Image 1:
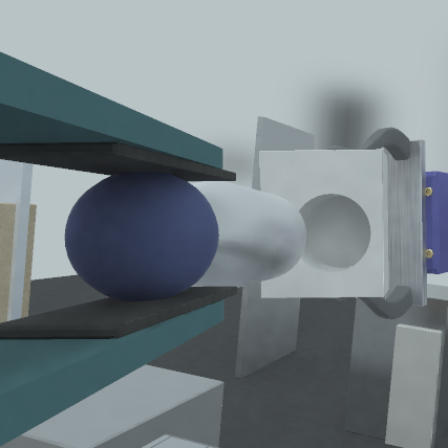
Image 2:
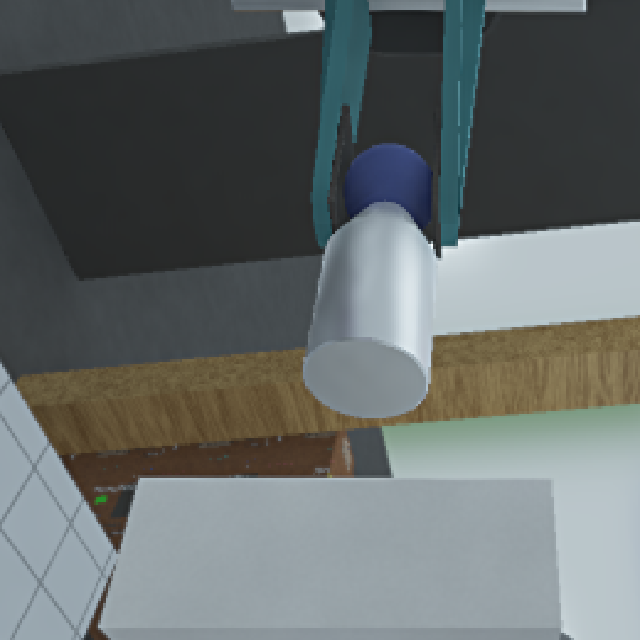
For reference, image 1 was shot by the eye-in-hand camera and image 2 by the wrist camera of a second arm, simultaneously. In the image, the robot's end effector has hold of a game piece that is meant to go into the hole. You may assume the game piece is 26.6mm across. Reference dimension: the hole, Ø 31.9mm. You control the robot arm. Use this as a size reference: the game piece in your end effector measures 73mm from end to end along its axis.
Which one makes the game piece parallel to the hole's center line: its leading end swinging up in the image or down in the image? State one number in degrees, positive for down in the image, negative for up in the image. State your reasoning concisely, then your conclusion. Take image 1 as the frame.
Leading end at (264, 236)
50 mm back along its center line: (179, 236)
If it were straight, that would be at (179, 243)
The difference has a component of 7.6 px up in the image
At about 4.89 px/mm, that's 7.6 / 4.89 = 1.6 mm
Its tail end leans asin(1.6 / 50) = 2° that way, so its leading end points down in the image
Answer: -2
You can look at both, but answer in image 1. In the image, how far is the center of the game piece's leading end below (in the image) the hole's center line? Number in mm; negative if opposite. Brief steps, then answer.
Leading end at (264, 236), hole at (331, 233)
Gap along the axis ≈ 44.8 mm
Pushed straight in, it lands at (302, 233)
Its miss has a component of 0.2 px down in the image
Scale that way ≈ 2.47 px/mm
Offset = 0.2 / 2.47 = 0.1 mm
Answer: 0.1
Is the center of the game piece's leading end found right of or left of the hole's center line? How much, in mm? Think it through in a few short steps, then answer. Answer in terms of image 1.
Leading end at (264, 236), hole at (331, 233)
Gap along the axis ≈ 44.8 mm
Pushed straight in, it lands at (302, 233)
Its miss has a component of 28.7 px left
Scale that way ≈ 2.47 px/mm
Offset = 28.7 / 2.47 = 11.6 mm
Answer: 11.6 mm left
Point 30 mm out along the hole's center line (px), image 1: (313, 235)
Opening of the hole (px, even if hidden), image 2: (338, 545)
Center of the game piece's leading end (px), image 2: (365, 382)
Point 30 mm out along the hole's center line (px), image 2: (353, 403)
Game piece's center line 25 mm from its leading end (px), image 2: (376, 297)
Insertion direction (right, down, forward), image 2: [0.00, 0.83, -0.55]
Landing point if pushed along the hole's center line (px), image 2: (348, 575)
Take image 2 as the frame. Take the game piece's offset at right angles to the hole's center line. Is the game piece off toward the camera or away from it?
away
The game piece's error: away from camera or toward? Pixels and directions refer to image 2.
Away from the camera.
